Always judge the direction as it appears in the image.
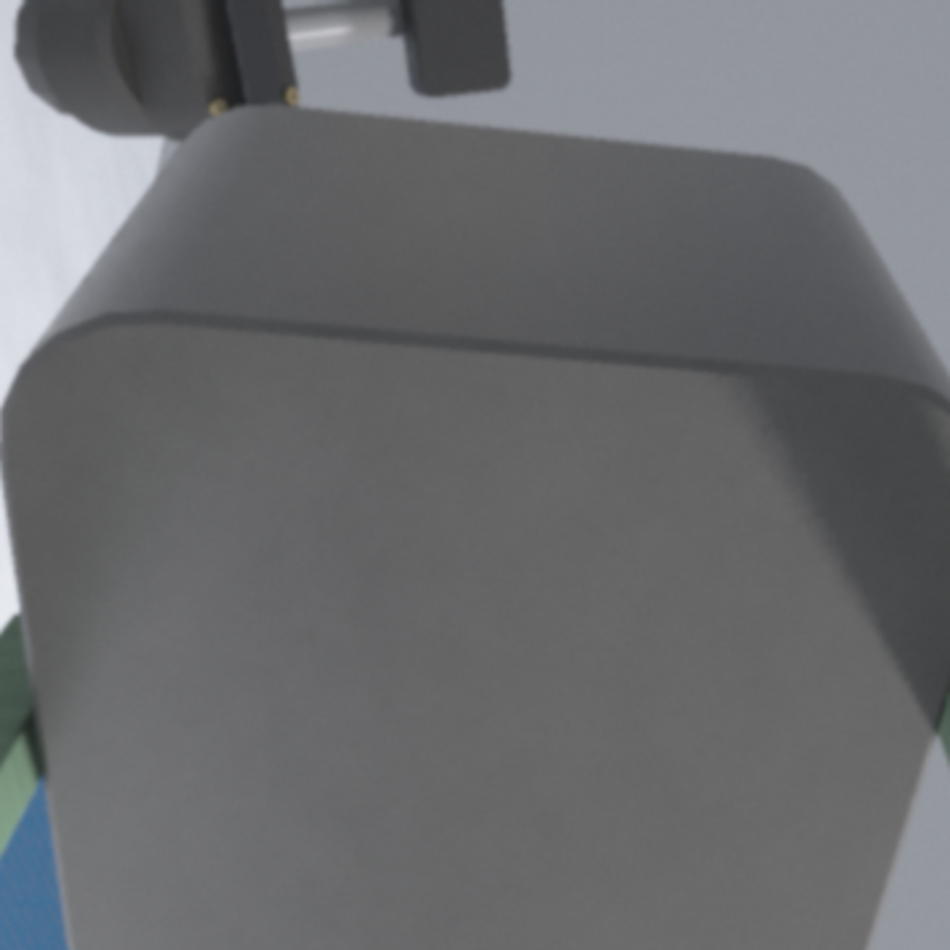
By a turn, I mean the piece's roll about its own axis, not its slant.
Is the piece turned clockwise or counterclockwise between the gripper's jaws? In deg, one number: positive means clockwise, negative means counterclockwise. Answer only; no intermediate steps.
8
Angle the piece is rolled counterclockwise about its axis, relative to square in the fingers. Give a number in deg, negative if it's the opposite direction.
-8
